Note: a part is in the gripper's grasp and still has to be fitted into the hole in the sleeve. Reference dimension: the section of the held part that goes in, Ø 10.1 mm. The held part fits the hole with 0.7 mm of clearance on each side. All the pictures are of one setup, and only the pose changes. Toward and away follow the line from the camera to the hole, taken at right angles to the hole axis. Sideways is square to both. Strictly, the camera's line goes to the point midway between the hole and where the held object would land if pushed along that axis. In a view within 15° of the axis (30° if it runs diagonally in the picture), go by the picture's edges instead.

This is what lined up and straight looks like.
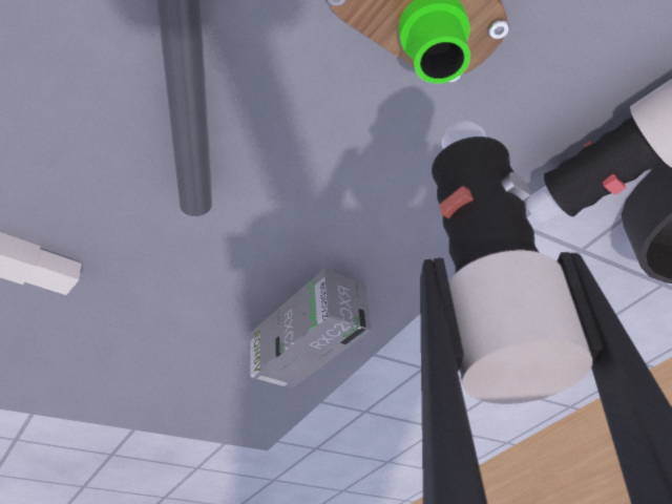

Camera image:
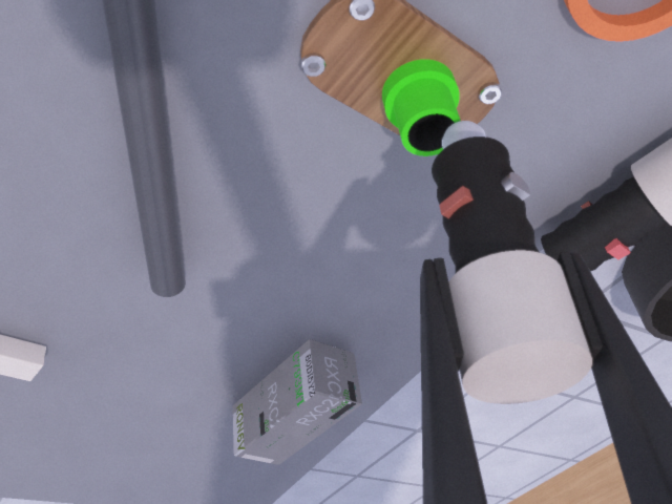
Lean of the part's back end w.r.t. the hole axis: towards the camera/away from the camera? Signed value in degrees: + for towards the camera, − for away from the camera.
-0.9
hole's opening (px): (431, 133)
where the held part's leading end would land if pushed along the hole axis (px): (459, 128)
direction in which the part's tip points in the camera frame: [-0.07, -0.78, 0.62]
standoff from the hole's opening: 2.1 mm

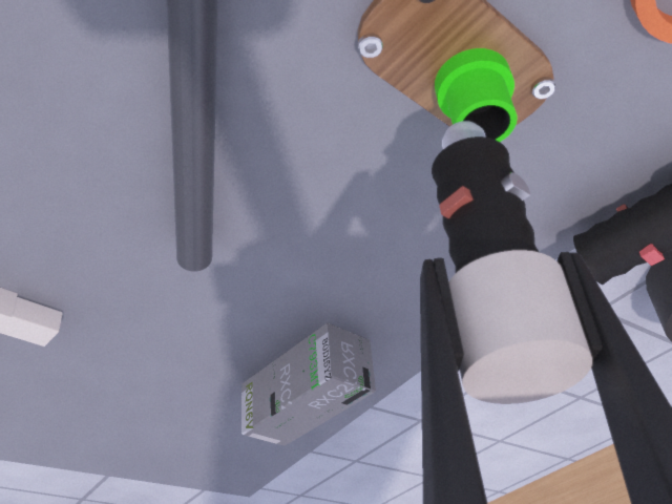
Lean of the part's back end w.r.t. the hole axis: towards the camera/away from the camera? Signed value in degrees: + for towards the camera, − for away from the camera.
0.0
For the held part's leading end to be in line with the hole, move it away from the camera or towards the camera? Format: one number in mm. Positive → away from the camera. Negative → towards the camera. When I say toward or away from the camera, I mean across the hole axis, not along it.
-0.6
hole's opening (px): (485, 124)
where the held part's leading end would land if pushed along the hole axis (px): (461, 134)
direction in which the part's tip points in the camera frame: [-0.07, -0.78, 0.62]
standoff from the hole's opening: 0.2 mm

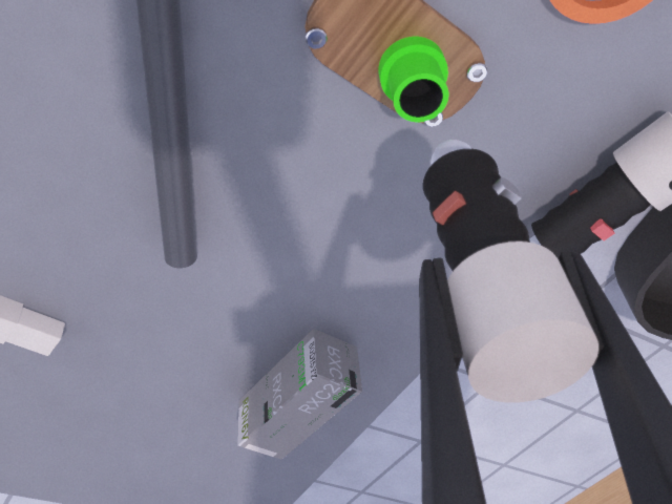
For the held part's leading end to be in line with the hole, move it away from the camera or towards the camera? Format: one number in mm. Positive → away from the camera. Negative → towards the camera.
-2.4
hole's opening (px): (421, 98)
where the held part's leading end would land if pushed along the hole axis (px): (433, 102)
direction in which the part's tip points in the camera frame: [-0.11, -0.68, 0.72]
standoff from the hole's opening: 23.0 mm

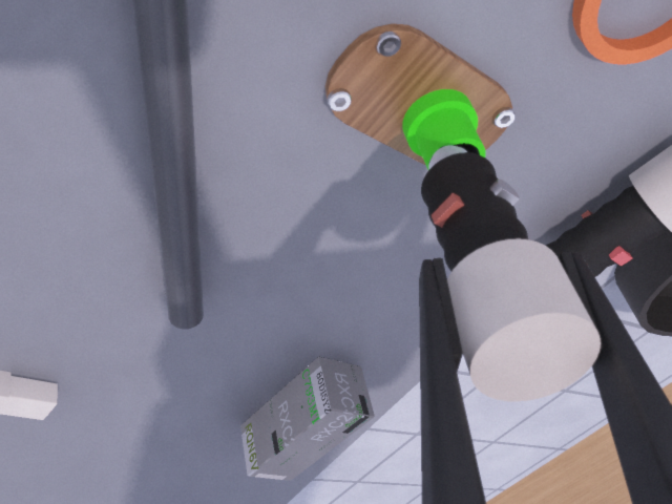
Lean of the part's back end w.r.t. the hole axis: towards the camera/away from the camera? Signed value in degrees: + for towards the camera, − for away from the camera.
10.8
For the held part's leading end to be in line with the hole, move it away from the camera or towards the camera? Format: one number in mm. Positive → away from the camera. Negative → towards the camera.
2.8
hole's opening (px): (457, 161)
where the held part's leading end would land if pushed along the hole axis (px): (446, 157)
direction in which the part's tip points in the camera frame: [-0.12, -0.65, 0.75]
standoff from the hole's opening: 0.9 mm
